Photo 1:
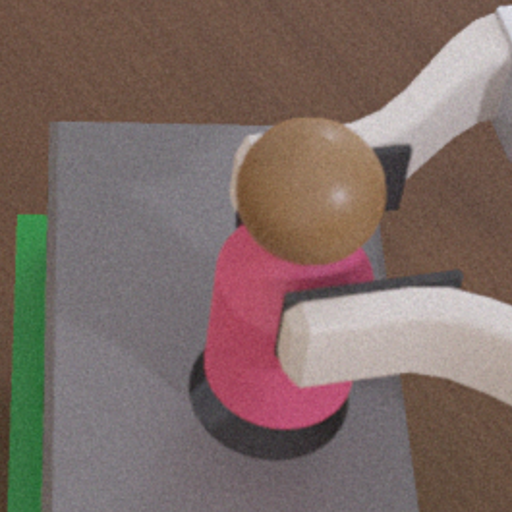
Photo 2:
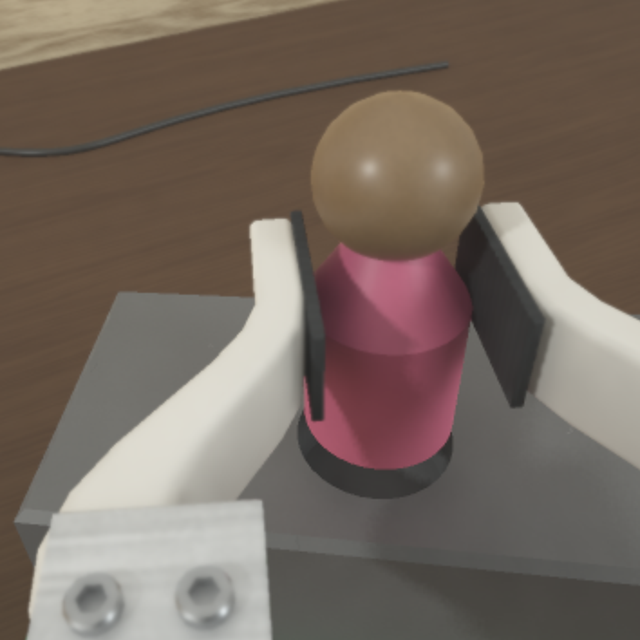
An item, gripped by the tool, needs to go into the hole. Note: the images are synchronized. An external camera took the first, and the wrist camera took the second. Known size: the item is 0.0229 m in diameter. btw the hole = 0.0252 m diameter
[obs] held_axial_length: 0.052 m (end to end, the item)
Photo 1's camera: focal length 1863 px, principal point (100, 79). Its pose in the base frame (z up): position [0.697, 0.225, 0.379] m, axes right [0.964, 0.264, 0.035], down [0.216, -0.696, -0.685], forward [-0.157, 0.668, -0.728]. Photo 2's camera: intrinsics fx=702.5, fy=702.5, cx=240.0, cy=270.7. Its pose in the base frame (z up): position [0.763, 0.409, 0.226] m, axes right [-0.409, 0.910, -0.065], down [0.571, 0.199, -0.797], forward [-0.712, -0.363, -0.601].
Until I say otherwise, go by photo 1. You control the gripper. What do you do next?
It's lined up and straight, so push it straight in.
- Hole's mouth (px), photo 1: (268, 390)
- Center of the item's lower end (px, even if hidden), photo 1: (278, 366)
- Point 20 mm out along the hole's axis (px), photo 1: (282, 315)
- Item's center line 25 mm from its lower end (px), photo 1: (296, 267)
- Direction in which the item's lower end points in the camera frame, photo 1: [-0.04, 0.69, 0.73]
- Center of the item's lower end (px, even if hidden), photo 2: (377, 411)
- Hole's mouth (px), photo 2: (373, 433)
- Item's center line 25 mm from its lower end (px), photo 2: (386, 287)
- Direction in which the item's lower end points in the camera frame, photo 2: [0.06, 0.80, 0.60]
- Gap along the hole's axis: 6.3 mm
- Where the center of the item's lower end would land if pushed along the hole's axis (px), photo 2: (375, 437)
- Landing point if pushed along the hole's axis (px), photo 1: (274, 389)
